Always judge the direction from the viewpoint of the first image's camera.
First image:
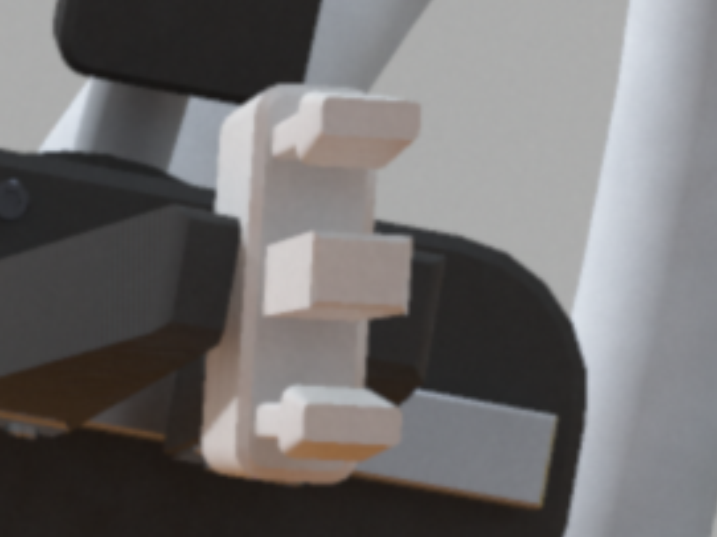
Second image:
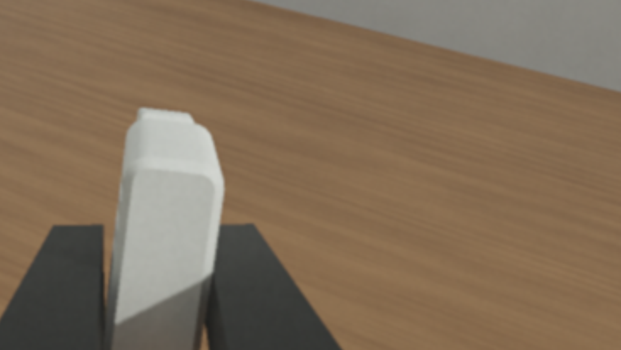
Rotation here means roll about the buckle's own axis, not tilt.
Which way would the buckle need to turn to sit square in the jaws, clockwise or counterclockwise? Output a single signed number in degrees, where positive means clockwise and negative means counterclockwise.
7
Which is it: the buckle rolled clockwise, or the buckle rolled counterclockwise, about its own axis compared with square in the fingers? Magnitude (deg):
counterclockwise, 7°
